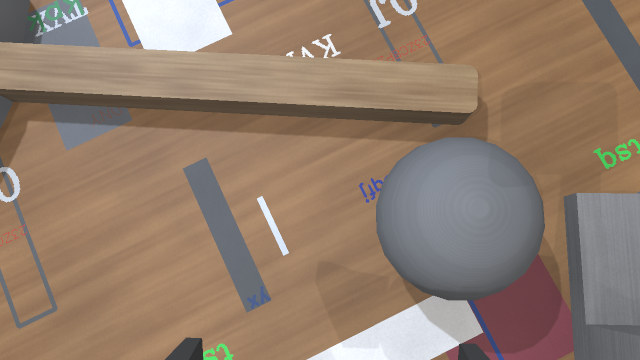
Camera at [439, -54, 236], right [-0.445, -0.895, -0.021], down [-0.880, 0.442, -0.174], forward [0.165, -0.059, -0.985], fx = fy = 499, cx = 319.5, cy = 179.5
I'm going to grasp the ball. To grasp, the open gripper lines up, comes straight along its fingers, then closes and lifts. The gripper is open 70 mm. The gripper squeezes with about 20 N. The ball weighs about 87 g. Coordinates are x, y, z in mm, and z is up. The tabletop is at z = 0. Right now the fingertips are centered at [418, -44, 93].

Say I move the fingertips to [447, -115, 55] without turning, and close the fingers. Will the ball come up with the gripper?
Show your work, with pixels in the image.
Open fingertips: [372, 170] and [564, 173]
Their height above the table: 55 mm
Way in: clear.
The fingers overlap it by 13 mm from their tips.
They meet a corner or a slope.
That's too steep for friction to hold.
Answer: No.

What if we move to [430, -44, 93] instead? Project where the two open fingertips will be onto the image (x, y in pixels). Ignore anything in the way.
[185, 311] and [437, 315]
